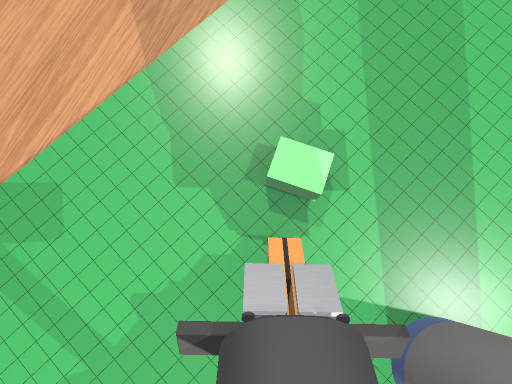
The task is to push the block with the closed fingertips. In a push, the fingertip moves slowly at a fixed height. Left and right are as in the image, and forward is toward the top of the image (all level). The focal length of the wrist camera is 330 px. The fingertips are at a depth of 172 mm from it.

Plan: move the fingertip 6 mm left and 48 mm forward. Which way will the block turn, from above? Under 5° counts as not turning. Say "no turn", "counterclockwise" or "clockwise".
clockwise

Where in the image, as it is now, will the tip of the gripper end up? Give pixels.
[271, 162]

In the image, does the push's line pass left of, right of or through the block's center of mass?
Left of it

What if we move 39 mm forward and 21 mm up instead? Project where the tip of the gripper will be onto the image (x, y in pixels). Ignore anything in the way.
[285, 167]

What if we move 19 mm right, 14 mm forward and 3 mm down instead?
[317, 223]

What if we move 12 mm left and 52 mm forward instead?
[259, 155]

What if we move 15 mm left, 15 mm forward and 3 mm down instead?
[254, 222]

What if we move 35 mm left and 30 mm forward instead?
[217, 194]
